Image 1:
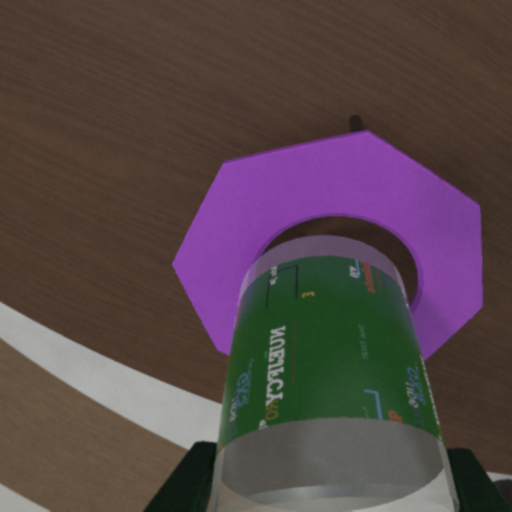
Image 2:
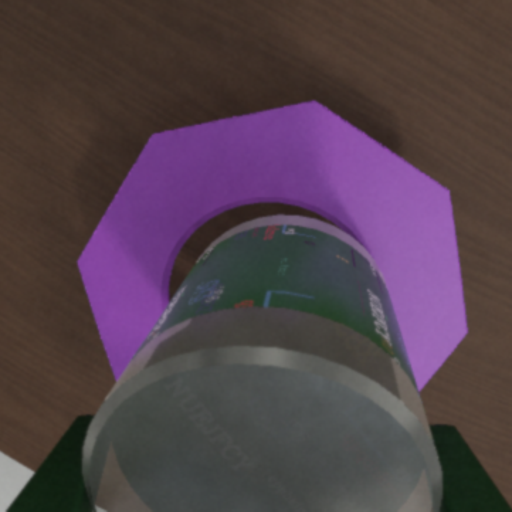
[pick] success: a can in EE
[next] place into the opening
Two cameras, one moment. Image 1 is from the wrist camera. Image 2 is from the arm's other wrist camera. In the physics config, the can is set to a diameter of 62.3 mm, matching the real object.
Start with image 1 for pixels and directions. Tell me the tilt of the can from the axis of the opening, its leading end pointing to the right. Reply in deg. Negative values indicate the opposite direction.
-2.7

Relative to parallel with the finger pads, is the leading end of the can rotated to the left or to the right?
left

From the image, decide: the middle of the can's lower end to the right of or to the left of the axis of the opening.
left

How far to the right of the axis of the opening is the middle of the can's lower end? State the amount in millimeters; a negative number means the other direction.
-5.5

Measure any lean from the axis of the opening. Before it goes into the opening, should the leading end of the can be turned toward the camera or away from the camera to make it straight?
away

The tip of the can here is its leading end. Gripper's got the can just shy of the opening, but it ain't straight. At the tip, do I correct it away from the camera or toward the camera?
Away

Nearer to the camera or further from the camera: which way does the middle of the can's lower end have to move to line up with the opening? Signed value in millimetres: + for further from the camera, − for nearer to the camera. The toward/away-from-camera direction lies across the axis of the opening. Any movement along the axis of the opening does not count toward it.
0.2
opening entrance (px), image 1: (336, 290)
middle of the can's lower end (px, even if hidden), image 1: (322, 300)
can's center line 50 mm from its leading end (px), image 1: (328, 412)
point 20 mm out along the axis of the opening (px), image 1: (337, 325)
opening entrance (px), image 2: (269, 303)
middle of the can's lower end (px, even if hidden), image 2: (286, 312)
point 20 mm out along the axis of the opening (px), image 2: (266, 331)
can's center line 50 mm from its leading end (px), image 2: (274, 396)
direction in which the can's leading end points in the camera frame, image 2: [0.06, -0.09, 0.99]
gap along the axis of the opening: 6.3 mm
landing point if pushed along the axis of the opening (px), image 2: (287, 304)
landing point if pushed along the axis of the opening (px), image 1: (322, 289)
